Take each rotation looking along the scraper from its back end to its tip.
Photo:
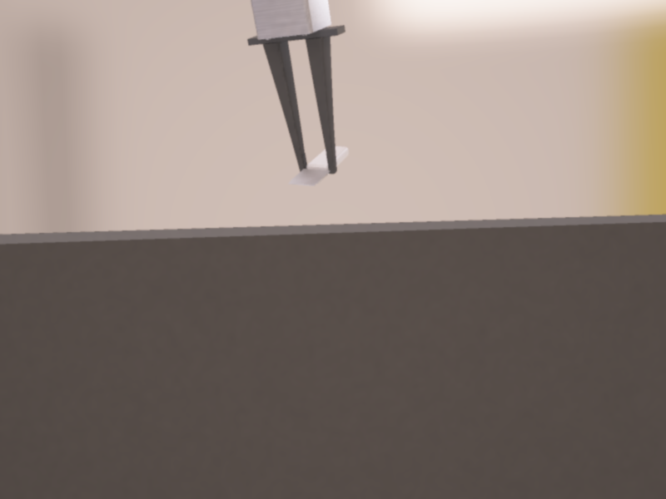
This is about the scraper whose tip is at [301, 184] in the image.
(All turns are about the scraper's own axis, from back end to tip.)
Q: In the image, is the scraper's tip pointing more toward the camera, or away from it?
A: Toward
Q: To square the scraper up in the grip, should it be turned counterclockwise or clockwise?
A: Clockwise
